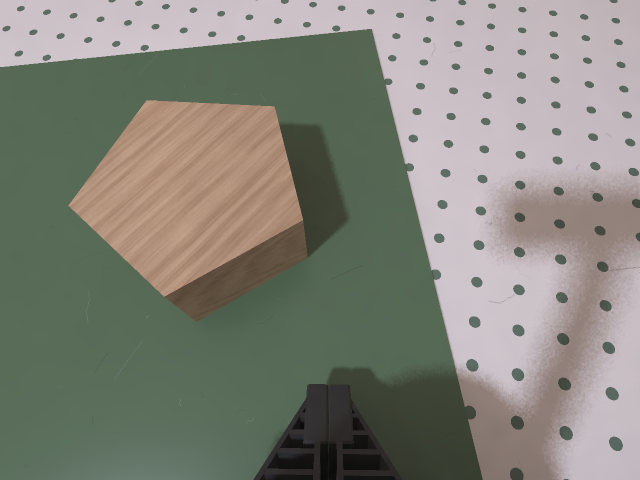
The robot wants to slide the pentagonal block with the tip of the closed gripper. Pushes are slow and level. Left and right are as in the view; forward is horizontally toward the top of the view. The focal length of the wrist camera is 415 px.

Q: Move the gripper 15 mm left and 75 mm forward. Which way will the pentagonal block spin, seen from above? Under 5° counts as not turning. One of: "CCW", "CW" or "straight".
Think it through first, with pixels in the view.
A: The push goes from [328, 402] to [291, 211].
In the view, it goes mostly up.
The center of mass is at [205, 203]. Projected to the push's height, it's at [209, 211].
The push's line passes right of the center of mass.
Pushing up, right of the center of mass, turns it counterclockwise.
Answer: CCW
